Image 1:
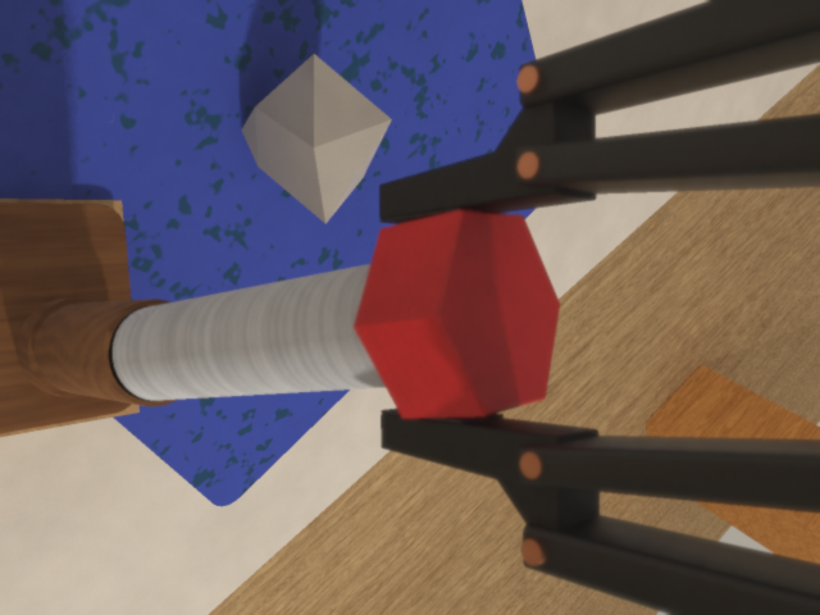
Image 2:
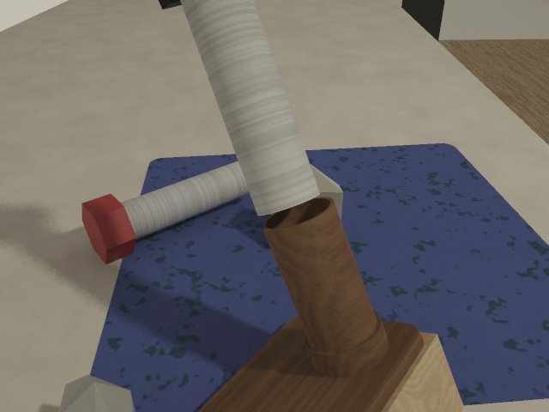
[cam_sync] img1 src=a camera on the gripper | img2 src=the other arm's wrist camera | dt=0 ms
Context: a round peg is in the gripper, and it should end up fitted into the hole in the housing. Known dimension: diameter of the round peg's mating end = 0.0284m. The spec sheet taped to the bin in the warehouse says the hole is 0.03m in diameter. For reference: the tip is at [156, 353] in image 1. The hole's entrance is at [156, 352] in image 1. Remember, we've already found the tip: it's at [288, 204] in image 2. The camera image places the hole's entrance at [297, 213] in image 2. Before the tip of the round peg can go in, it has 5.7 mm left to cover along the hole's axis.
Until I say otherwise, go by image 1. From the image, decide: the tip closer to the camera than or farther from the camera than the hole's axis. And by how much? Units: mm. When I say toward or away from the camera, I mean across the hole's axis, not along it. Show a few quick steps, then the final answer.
Image 1: tip at [156, 353], hole at [156, 352]
Image 2: tip at [288, 204], hole at [297, 213]
Let g be the gap along the axis, d the offset away from image 1's camera, and s the offset downward in image 1
s ≈ 0.1 mm
In image 1 it looks 0.0 mm out along the axis: 0.43 g + 0.9 d = 0.0
In image 2 it looks 5.0 mm out along the axis: 0.96 g + 0.17 d - 0.23 s = 5.0
Solving: g = 5.7 mm, d = -2.7 mm
Final answer: Closer, 2.7 mm
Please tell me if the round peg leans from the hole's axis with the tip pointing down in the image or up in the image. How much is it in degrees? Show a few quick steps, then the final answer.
Tip at [156, 353]
50 mm back along its center line: [263, 339]
If it were straight, that would be at [244, 359]
The difference has a component of 20.8 px up in the image
At about 3.88 px/mm, that's 20.8 / 3.88 = 5.4 mm
Its tail end leans asin(5.4 / 50) = 6° that way, so its tip points down in the image
Final answer: Down, 6°
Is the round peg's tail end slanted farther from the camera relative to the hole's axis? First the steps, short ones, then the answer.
Tip at [156, 353]
50 mm back along its center line: [263, 339]
If it were straight, that would be at [244, 359]
The difference has a component of 18.7 px farther from the camera
At about 3.34 px/mm, that's 18.7 / 3.34 = 5.6 mm
Its tail end leans asin(5.6 / 50) = 6° that way, so its tip points closer to the camera
Final answer: Yes
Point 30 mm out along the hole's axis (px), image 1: [204, 356]
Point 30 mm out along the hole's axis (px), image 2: [272, 149]
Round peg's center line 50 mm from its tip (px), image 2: [249, 92]
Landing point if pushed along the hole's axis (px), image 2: [293, 216]
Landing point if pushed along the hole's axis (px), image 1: [148, 352]
